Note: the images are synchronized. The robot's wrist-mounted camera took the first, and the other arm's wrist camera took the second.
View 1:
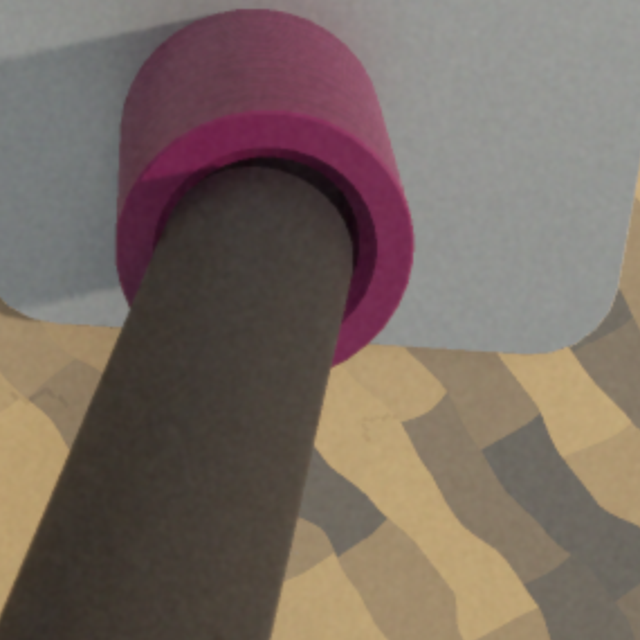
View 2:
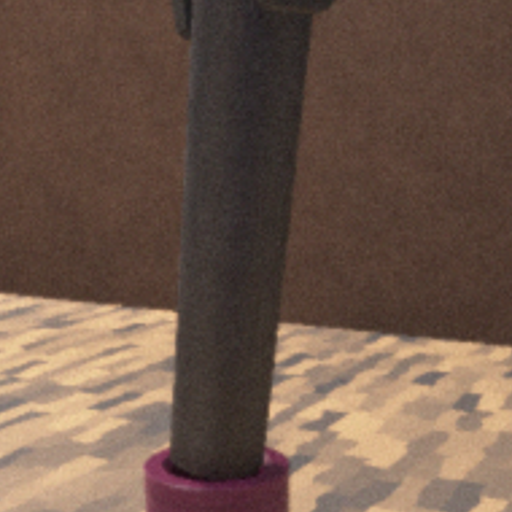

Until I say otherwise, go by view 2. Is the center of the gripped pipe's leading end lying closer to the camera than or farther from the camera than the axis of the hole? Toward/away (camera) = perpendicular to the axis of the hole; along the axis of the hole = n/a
closer
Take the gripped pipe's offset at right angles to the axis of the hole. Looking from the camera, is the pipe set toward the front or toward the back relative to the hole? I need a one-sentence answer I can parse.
It is set toward the front.
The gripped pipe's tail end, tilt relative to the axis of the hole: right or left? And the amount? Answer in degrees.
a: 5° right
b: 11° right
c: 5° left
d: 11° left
a
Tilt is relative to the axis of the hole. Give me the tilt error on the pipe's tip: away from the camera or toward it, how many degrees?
Away from the camera, 9°
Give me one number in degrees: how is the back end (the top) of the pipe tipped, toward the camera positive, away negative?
+9°
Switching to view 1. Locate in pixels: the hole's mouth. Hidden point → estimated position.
(264, 252)
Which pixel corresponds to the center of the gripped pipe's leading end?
(256, 256)
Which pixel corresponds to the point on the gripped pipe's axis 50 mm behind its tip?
(189, 465)
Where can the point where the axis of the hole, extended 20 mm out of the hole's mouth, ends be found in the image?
(273, 323)
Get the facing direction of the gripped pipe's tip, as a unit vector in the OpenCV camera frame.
[0.18, -0.43, 0.89]
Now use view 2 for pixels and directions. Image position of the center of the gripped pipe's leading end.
(217, 455)
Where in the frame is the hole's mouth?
(217, 462)
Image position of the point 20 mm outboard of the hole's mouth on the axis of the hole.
(215, 384)
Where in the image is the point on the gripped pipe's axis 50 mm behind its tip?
(233, 256)
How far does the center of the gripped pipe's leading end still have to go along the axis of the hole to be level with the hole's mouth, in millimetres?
2 mm
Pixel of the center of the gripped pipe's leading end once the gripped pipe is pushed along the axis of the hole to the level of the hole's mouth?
(217, 464)
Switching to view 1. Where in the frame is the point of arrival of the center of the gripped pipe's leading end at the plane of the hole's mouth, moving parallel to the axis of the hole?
(256, 248)
